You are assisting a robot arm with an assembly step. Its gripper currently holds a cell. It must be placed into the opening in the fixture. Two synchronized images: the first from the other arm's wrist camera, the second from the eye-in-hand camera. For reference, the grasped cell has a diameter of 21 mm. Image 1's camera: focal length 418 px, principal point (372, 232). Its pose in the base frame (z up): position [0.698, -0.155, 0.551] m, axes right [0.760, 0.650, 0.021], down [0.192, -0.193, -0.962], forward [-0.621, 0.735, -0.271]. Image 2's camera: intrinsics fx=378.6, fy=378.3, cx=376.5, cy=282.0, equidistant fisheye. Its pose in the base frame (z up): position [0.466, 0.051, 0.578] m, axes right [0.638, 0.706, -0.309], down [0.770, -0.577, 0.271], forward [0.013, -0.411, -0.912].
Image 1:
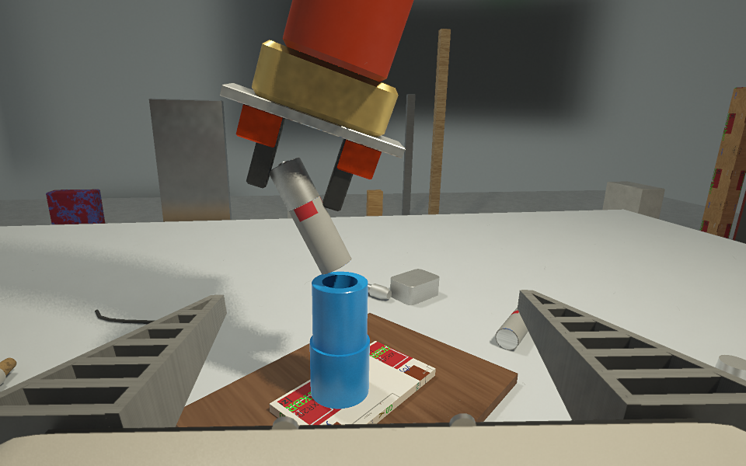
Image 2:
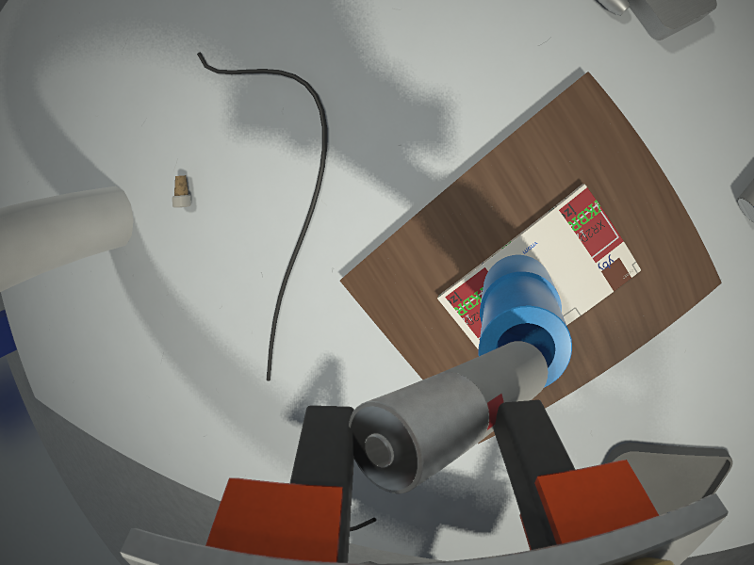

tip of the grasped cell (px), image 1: (336, 266)
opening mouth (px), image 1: (339, 281)
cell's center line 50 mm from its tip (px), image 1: (299, 194)
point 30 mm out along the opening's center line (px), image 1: (339, 236)
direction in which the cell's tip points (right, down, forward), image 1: [0.44, 0.89, 0.15]
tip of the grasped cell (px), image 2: (520, 370)
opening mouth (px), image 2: (525, 351)
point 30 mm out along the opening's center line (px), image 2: (529, 395)
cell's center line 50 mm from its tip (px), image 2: (438, 419)
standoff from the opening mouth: 10.9 mm
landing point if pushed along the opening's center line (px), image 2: (519, 356)
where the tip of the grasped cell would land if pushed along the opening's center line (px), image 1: (336, 282)
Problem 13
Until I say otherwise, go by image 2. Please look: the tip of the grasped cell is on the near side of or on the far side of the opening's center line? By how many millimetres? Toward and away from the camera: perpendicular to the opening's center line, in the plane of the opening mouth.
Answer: far side, 1.7 mm
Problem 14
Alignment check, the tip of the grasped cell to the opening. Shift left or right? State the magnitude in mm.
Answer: right, 2.5 mm
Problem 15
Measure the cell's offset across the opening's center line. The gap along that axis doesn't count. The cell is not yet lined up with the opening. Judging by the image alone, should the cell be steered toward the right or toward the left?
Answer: Toward the right
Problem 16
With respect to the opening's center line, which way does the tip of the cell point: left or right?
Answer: right
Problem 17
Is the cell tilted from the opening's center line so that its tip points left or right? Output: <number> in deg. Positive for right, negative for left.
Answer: 23
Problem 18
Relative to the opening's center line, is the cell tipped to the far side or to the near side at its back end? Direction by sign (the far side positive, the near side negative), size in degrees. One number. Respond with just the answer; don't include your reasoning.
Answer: -16
